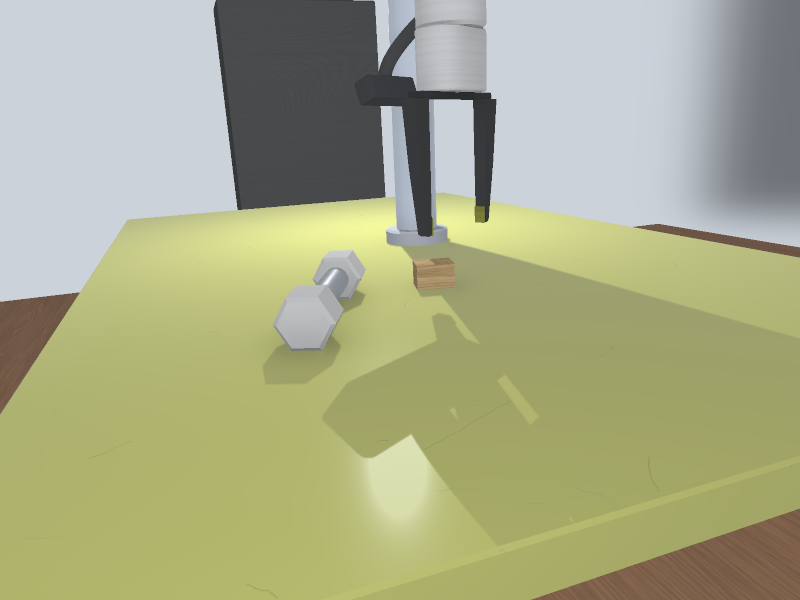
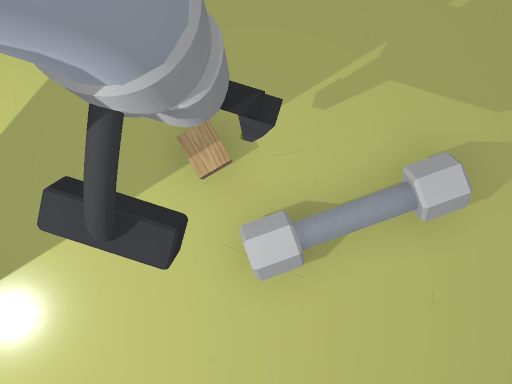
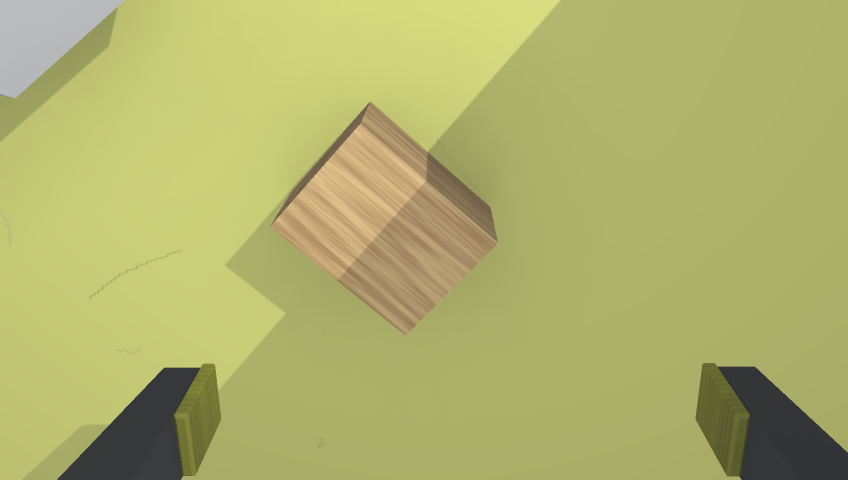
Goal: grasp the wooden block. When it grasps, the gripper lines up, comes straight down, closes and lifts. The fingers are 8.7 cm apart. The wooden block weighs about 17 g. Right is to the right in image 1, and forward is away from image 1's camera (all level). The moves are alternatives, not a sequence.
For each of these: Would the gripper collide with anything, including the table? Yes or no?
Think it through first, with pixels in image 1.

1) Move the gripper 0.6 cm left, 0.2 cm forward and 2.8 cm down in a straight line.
Path of the gripper's tip: (455, 228) to (450, 255)
Height above the table: 5.8 cm to 3.1 cm
Nothing is in the way.
Answer: No

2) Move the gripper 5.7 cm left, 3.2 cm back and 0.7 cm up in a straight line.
Path of the gripper's tip: (455, 228) to (398, 229)
Height above the table: 5.8 cm to 6.6 cm
Nothing is in the way.
Answer: No
